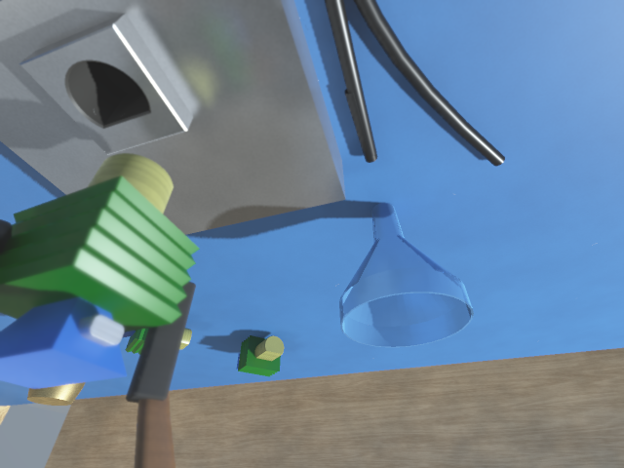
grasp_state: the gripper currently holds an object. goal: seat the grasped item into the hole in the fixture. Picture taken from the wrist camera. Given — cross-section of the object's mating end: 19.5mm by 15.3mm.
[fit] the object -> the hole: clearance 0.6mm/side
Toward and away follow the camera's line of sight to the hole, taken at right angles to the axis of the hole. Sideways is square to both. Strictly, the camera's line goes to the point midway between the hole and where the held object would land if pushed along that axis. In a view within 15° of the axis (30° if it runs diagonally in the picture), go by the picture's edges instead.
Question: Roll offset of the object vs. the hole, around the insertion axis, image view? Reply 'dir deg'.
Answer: ccw 3

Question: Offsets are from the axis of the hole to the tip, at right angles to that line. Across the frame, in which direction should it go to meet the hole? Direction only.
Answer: left

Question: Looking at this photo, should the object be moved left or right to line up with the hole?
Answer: It should be moved left.

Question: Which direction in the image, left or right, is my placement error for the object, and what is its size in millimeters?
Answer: Right, 16 mm

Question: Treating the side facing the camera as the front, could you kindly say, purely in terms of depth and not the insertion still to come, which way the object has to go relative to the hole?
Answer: Toward the front

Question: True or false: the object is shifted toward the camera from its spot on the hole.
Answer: False
